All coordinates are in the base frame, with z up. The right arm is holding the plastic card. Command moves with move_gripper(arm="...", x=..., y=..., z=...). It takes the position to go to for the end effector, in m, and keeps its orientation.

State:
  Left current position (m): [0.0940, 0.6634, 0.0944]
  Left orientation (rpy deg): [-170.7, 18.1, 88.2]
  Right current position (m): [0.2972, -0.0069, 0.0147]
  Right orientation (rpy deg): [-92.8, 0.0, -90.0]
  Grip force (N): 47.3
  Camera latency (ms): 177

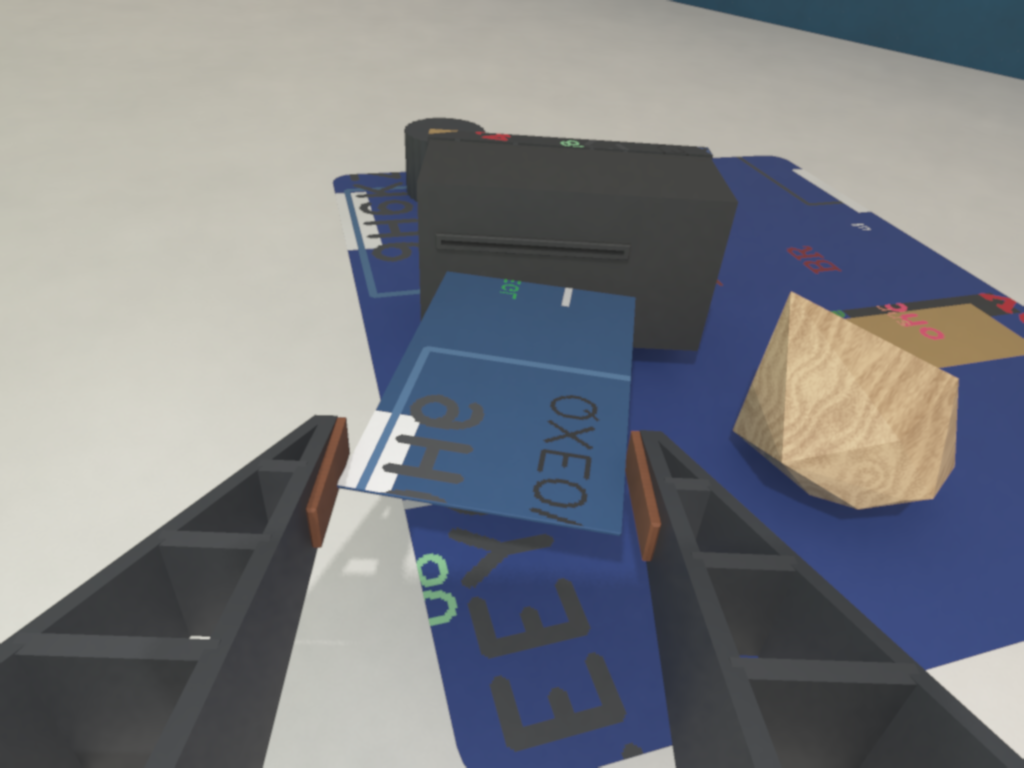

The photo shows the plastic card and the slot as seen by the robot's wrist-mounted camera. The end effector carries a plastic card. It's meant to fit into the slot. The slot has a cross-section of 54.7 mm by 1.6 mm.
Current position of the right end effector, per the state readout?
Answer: [0.2972, -0.0069, 0.0147]

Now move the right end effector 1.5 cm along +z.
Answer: move_gripper(arm="right", x=0.2972, y=-0.0069, z=0.0297)
